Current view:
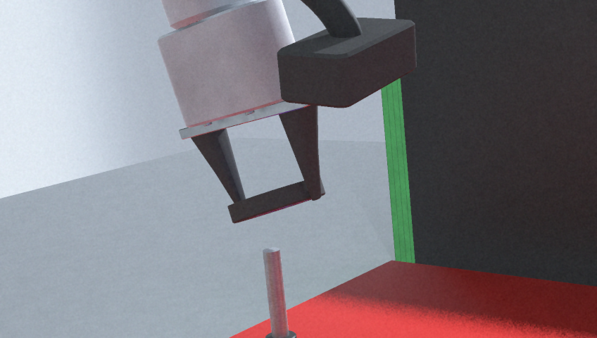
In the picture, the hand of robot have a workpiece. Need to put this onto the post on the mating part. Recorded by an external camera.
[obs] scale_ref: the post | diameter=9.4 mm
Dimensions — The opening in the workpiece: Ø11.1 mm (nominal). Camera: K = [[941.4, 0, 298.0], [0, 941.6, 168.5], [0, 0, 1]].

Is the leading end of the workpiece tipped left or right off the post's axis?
Right
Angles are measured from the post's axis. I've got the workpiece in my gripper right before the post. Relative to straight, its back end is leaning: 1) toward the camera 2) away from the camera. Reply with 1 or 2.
2
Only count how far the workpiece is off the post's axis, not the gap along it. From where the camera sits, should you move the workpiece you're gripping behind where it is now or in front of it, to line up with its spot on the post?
In front
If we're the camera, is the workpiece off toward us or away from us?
away from us
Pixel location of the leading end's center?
(279, 209)
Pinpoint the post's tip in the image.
(271, 249)
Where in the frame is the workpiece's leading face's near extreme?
(277, 208)
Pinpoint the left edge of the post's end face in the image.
(262, 250)
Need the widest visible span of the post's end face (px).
17 px
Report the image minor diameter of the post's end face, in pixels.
5 px
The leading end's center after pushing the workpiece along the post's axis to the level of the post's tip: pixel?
(283, 247)
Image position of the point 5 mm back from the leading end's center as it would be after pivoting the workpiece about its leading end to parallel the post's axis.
(278, 200)
